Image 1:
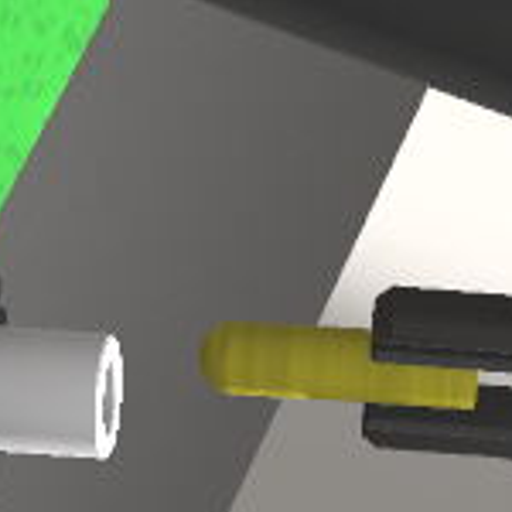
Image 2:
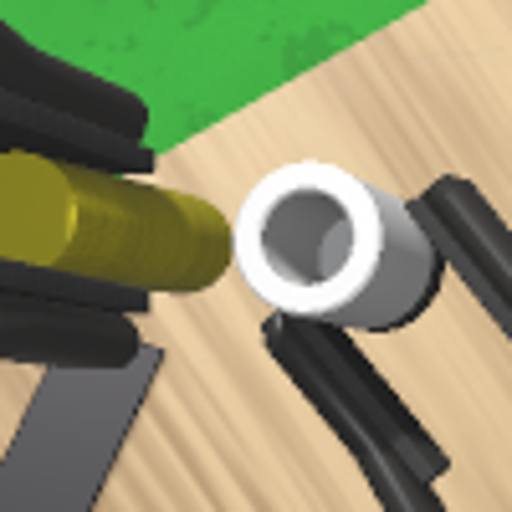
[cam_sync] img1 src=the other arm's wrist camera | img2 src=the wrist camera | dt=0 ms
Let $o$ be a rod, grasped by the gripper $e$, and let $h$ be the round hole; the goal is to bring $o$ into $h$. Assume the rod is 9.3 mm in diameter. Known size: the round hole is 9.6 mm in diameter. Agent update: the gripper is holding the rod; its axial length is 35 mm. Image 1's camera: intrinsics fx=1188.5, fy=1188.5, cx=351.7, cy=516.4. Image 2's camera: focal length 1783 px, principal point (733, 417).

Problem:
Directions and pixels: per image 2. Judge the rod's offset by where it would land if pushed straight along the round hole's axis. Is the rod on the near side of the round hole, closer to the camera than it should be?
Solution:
No
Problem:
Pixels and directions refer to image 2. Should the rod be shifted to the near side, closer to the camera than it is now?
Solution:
Yes
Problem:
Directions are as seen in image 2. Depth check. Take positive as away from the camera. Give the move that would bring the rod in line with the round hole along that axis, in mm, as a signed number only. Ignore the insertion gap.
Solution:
-5.5
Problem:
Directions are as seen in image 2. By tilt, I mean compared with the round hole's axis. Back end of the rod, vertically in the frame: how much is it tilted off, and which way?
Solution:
2°, down
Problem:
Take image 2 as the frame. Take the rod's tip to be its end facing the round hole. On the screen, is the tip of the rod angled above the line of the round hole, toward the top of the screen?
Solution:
Yes
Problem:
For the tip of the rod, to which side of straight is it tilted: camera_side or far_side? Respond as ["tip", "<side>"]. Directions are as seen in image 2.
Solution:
["tip", "far_side"]
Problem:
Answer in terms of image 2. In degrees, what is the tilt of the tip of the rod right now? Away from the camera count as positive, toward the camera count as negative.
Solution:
+3°
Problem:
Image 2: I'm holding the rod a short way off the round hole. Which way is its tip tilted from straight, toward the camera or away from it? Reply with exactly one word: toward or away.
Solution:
away
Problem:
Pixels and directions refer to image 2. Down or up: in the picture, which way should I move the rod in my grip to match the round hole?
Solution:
up
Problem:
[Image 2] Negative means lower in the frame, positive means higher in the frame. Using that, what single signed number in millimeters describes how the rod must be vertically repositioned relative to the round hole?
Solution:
+4.0 mm
